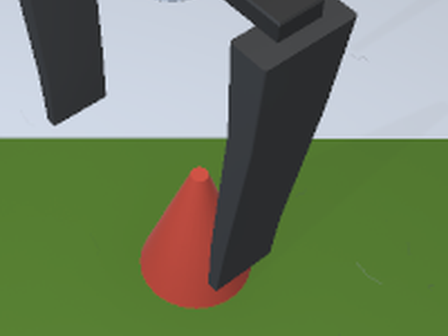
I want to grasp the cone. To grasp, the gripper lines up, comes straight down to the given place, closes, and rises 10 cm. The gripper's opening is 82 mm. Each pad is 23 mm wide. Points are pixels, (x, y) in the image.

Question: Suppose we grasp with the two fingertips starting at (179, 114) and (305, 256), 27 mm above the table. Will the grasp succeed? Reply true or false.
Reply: false
